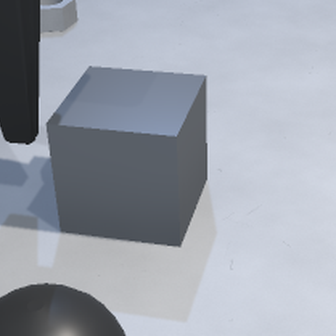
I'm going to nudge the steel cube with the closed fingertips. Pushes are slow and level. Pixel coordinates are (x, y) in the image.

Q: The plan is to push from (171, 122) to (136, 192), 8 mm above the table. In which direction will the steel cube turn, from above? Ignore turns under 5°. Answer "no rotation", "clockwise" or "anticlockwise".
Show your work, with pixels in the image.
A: In the image, it goes mostly down.
The center of mass is at (133, 153). Projected to the push's height, it's at (135, 191).
The push's line passes through the center of mass.
Pushing down, through the center of mass, slides it with almost no turn.
Answer: no rotation
